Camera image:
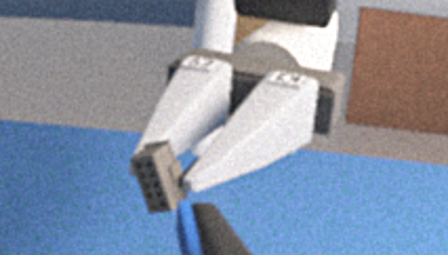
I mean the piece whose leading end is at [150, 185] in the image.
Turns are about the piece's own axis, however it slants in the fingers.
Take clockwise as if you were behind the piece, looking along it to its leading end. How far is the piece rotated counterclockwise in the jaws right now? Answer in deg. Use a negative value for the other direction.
-23
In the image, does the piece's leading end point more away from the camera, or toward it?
Toward
